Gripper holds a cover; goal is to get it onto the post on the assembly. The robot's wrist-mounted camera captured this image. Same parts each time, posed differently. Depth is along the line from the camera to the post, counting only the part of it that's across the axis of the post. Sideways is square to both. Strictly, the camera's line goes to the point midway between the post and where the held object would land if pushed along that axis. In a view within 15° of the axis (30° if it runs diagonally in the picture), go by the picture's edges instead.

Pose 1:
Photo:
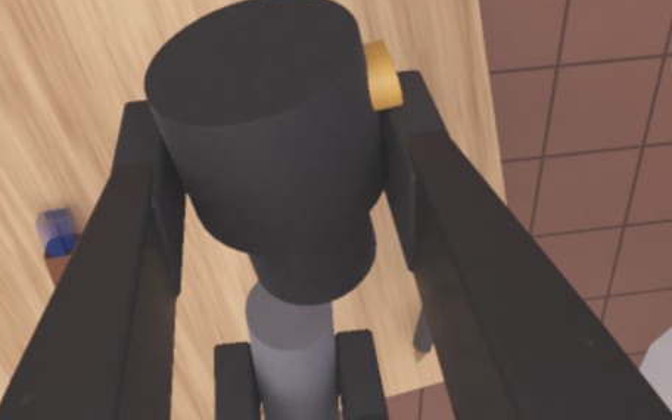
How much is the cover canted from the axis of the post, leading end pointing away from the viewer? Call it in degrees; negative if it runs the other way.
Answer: -3

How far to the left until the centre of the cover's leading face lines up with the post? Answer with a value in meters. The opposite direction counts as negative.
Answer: +0.0057

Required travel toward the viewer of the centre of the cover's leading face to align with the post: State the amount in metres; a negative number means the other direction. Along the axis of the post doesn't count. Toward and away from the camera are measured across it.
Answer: -0.0009

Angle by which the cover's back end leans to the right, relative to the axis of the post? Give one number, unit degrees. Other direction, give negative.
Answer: -9
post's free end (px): x=288, y=307

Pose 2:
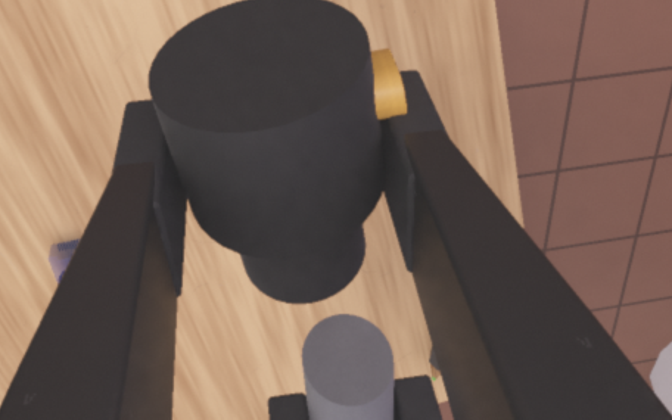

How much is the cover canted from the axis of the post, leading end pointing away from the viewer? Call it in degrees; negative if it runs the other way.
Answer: 0

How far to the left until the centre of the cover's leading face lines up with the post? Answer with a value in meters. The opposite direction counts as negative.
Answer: -0.0062

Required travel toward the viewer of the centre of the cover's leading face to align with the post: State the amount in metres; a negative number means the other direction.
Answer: +0.0070

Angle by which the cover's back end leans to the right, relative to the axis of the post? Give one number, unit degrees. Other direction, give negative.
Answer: -5
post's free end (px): x=347, y=357

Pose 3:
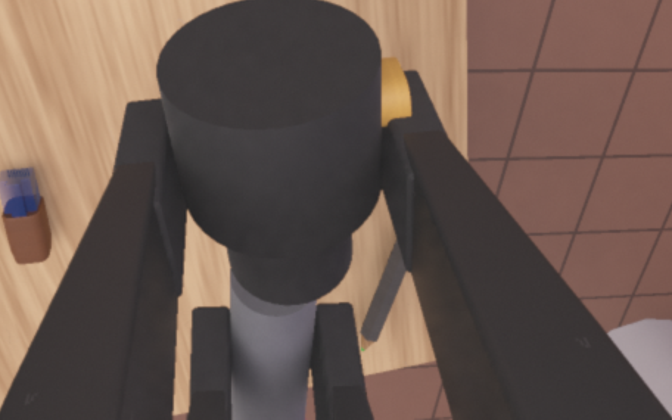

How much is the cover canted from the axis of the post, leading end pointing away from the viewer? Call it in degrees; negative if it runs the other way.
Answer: 0

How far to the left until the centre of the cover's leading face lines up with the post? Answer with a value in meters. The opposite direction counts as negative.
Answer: +0.0026

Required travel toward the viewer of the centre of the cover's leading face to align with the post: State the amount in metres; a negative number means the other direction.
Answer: -0.0014

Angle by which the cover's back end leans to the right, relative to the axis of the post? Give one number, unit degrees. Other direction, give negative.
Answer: -7
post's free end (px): x=274, y=273

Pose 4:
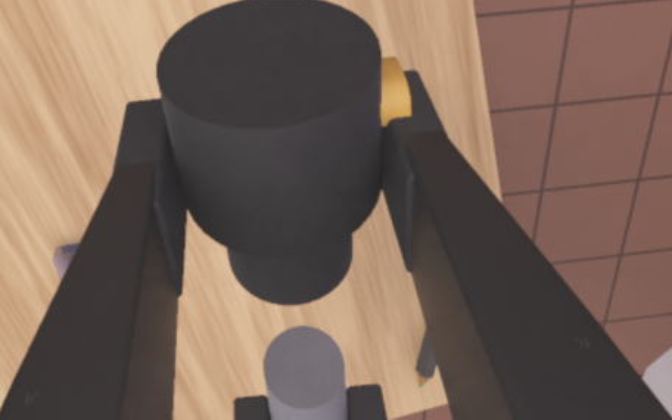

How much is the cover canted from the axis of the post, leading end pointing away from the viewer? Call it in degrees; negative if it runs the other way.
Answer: 0

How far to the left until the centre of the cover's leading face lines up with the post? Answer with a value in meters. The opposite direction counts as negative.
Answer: 0.0000

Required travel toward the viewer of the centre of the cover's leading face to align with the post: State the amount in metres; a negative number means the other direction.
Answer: +0.0001

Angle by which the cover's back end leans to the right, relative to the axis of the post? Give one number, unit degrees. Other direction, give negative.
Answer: 0
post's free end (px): x=303, y=365

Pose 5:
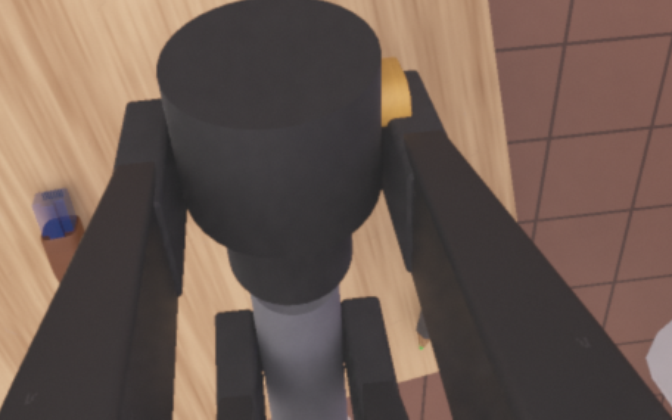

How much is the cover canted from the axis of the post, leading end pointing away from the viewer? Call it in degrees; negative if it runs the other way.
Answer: 0

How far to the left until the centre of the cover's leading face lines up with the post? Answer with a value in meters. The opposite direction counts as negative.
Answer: 0.0000

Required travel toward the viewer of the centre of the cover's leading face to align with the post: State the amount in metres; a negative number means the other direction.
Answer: 0.0000

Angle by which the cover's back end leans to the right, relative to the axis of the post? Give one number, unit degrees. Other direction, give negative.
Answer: 0
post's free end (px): x=292, y=271

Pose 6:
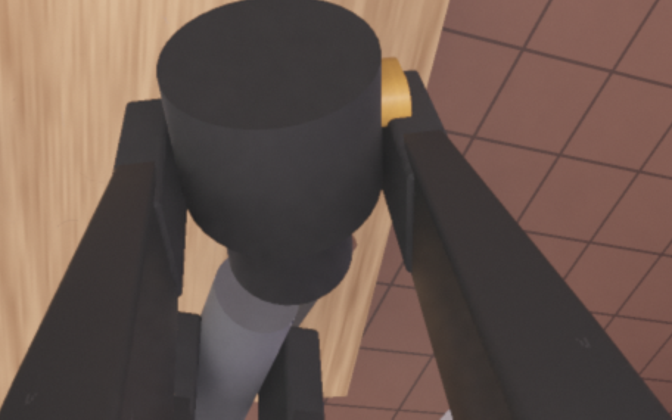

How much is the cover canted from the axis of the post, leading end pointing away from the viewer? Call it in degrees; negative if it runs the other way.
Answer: +9

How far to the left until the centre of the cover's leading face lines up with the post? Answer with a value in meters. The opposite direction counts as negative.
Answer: +0.0024

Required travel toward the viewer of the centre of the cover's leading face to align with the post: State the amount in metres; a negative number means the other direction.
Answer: -0.0004

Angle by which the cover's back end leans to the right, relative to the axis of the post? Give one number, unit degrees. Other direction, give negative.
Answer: -20
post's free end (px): x=257, y=290
